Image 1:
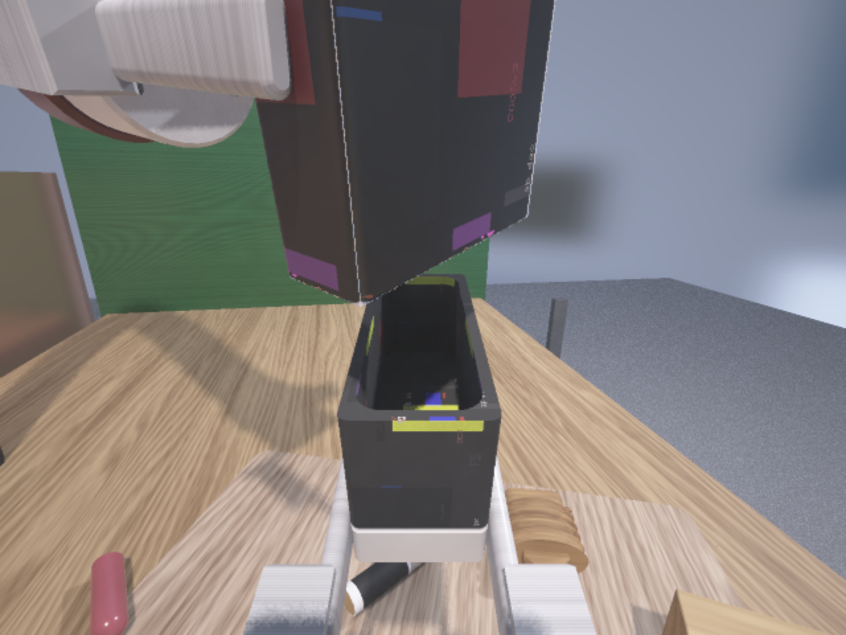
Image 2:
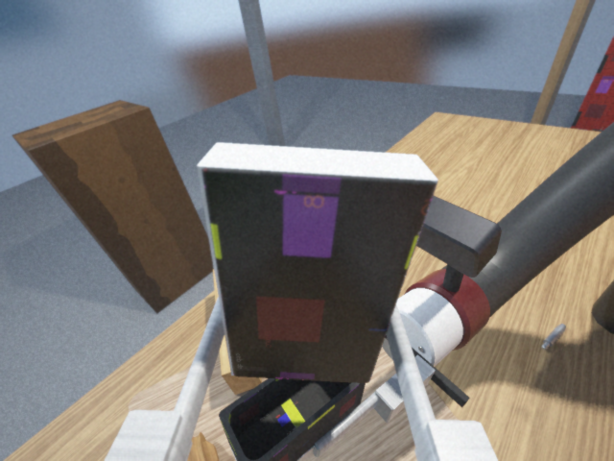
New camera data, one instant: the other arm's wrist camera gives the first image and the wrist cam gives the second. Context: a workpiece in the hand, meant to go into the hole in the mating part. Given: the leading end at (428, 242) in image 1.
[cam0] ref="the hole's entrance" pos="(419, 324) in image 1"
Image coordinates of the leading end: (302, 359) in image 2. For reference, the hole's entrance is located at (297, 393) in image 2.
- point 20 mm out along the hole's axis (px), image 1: (419, 260)
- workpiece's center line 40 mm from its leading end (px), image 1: (428, 53)
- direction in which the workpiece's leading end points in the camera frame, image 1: [0.01, 0.86, 0.52]
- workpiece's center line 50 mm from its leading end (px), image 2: (307, 294)
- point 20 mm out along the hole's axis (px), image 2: (297, 374)
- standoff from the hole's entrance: 26.5 mm
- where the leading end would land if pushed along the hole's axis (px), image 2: (302, 384)
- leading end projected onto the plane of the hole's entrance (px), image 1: (427, 333)
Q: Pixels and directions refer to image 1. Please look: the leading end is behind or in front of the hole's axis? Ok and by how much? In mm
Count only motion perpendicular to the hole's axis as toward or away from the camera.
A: in front, 4.9 mm
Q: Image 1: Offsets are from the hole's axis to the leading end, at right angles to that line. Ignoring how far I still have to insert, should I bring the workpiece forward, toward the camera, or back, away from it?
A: I should bring it back.
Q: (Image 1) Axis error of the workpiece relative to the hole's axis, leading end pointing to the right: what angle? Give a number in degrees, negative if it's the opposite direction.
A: 1
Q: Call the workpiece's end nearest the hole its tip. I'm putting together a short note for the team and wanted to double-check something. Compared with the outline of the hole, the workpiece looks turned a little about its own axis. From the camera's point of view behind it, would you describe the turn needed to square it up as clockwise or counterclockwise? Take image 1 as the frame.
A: Counterclockwise
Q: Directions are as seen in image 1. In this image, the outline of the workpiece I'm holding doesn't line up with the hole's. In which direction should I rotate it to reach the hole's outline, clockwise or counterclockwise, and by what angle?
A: Counterclockwise, 38°.
